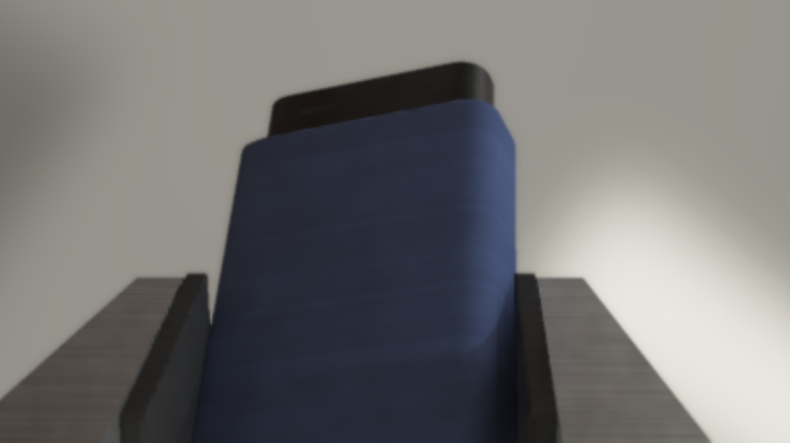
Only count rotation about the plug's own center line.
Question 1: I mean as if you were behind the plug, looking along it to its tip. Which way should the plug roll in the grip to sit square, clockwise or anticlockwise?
Clockwise

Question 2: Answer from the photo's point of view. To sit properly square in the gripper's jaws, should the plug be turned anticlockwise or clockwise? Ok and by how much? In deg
Clockwise, 20°

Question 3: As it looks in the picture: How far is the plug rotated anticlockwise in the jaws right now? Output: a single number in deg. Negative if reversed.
20

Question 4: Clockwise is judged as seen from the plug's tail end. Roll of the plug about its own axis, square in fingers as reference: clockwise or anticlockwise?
Anticlockwise
